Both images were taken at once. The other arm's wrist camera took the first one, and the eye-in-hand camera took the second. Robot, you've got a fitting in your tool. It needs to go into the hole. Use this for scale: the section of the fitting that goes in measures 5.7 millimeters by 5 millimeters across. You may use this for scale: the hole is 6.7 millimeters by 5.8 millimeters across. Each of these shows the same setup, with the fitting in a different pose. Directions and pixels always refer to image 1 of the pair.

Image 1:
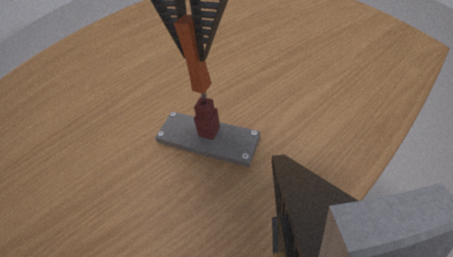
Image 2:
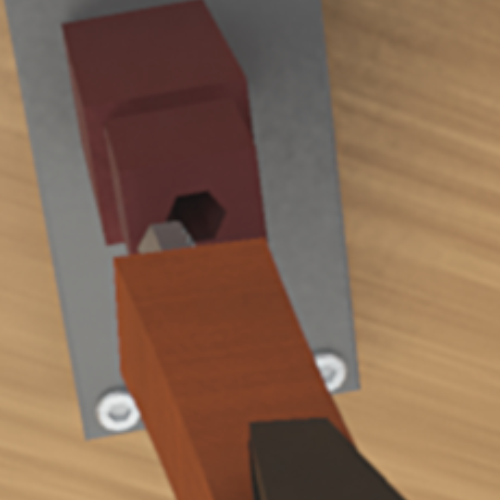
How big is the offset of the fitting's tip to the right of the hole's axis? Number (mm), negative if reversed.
2
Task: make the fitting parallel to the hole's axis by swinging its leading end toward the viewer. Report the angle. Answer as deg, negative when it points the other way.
2
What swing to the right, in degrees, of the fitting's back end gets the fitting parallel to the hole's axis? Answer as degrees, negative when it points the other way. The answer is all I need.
2

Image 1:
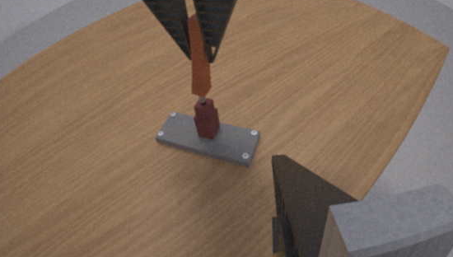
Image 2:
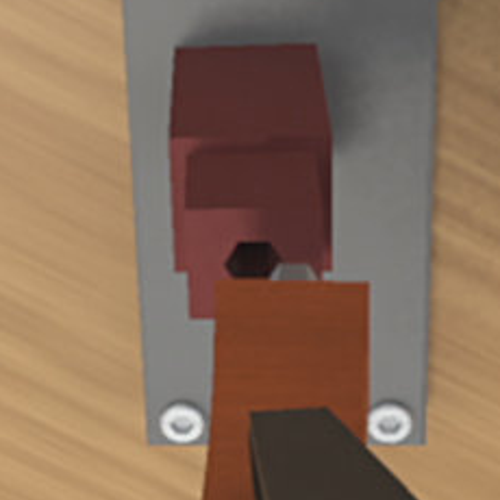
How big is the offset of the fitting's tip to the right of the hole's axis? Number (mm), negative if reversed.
-1
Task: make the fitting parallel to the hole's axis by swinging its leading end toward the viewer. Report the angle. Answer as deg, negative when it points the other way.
0
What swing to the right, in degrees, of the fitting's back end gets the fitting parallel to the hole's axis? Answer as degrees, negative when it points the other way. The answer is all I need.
-7

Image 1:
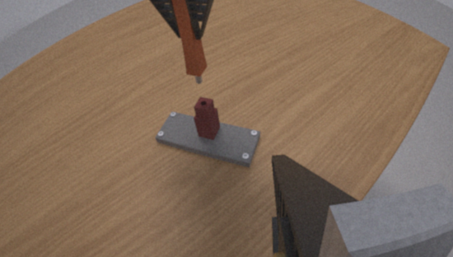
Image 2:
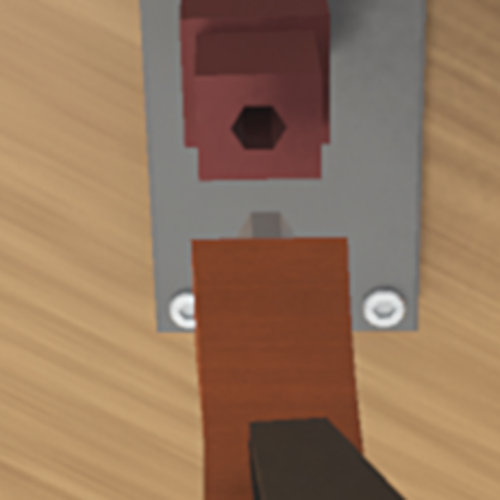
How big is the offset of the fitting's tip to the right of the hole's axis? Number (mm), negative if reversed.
0
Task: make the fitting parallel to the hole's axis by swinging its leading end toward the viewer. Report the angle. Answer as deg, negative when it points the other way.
0
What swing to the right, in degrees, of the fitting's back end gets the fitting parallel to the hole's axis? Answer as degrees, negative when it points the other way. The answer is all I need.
0

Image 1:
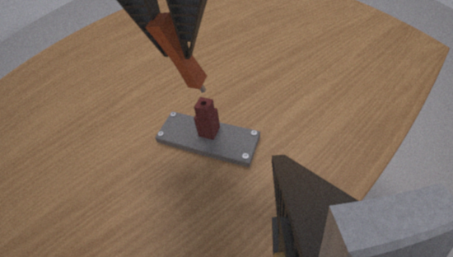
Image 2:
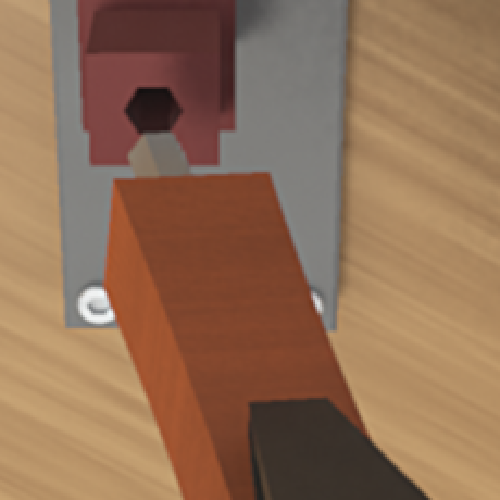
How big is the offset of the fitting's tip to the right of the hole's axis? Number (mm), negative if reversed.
2
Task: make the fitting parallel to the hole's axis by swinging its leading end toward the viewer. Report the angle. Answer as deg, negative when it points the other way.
7
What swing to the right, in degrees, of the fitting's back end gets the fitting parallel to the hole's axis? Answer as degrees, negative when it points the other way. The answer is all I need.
16
